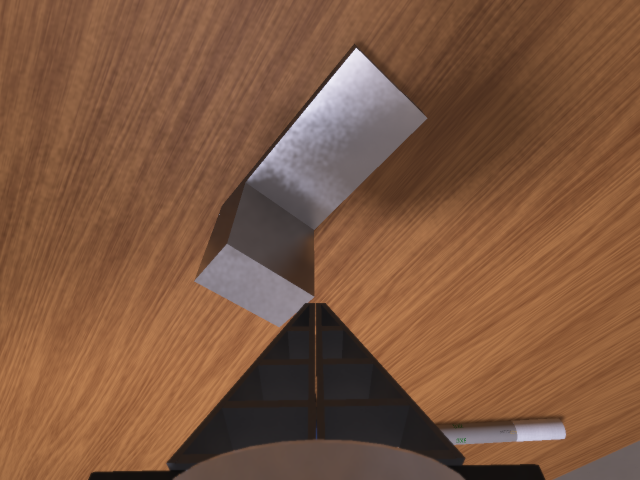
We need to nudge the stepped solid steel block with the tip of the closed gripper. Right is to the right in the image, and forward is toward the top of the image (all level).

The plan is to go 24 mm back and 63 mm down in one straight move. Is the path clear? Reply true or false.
false
